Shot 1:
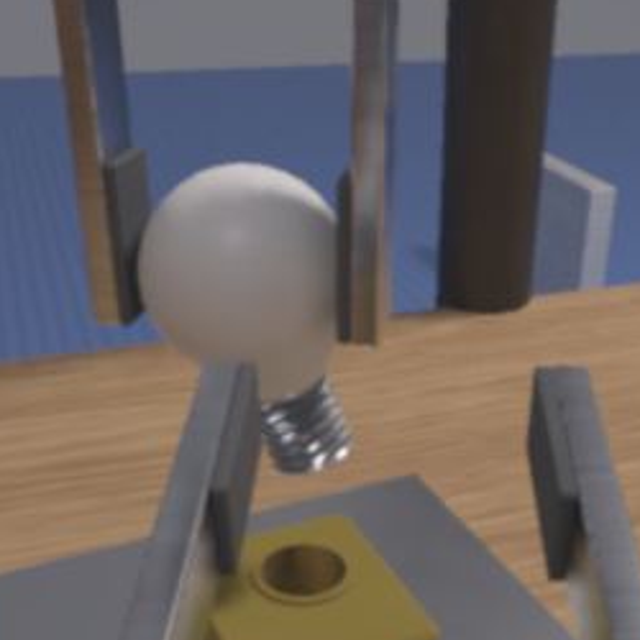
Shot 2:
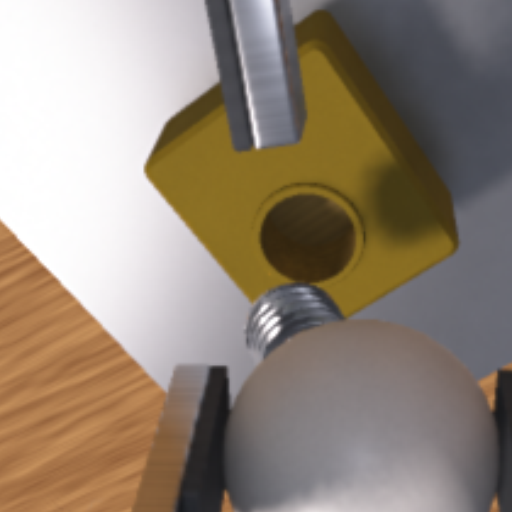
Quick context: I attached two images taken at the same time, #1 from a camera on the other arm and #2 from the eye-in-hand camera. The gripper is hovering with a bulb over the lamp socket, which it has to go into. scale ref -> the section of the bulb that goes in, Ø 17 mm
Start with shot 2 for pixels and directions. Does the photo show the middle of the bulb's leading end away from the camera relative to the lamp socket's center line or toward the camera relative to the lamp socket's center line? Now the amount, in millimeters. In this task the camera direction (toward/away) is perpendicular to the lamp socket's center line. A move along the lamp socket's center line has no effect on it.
Away, 4.2 mm
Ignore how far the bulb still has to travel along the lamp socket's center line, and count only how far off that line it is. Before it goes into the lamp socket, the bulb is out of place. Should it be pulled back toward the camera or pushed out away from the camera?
Pulled back
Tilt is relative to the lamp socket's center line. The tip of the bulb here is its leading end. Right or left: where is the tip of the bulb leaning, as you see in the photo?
left
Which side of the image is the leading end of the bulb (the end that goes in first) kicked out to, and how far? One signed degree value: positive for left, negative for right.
17.9°
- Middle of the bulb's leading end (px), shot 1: [313, 455]
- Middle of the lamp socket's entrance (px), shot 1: [303, 569]
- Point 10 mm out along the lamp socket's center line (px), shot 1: [302, 529]
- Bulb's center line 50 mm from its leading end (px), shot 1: [225, 216]
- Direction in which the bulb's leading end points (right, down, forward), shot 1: [0.28, 0.86, 0.42]
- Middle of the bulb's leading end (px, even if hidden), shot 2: [291, 324]
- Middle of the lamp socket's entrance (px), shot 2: [308, 239]
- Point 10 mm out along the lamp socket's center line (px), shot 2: [305, 263]
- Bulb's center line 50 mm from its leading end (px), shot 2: [386, 505]
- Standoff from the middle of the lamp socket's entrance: 25.3 mm
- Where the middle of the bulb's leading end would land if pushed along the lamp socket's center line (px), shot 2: [299, 258]
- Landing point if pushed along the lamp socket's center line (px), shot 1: [315, 559]
